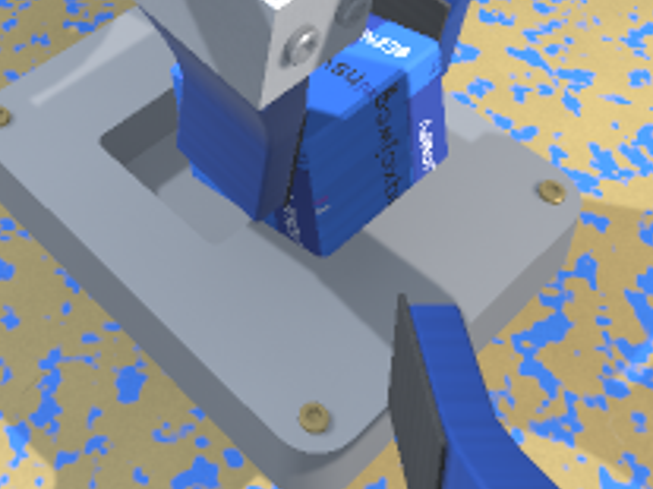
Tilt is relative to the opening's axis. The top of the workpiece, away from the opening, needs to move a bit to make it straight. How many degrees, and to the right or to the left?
10° to the right
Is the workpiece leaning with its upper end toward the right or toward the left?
Its upper end is leaning toward the left.
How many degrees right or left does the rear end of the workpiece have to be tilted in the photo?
10° right.
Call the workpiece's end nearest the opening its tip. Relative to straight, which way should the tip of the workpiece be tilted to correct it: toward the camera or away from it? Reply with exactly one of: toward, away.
away
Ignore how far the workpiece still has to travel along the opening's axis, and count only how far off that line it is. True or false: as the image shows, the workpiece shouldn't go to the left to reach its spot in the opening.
False
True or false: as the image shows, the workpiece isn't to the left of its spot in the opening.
True
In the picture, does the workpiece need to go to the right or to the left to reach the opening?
It needs to go to the left.
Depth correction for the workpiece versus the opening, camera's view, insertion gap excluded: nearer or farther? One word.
farther
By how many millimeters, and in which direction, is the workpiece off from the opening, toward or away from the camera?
13.2 mm toward the camera
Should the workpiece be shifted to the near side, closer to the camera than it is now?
No
